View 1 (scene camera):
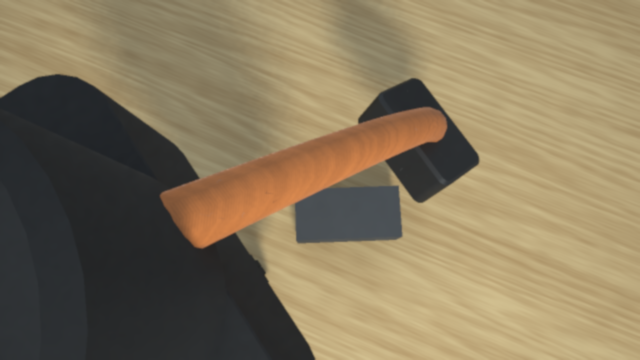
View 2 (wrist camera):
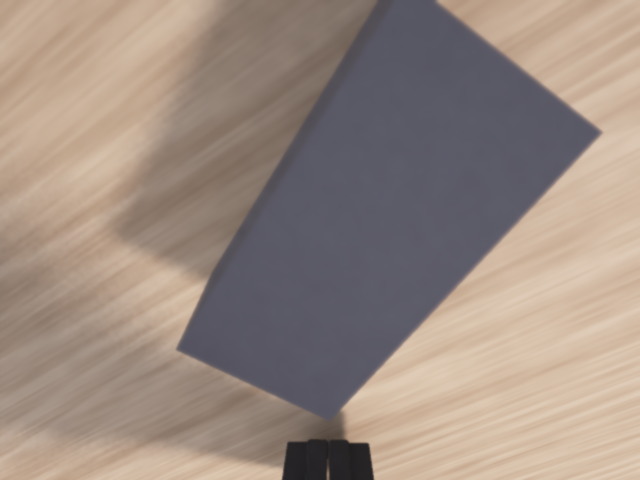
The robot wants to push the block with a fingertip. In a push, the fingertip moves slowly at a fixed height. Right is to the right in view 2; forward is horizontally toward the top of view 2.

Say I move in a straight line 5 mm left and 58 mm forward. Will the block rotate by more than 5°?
Yes.

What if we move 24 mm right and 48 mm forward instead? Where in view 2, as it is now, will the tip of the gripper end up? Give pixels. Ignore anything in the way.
[443, 326]
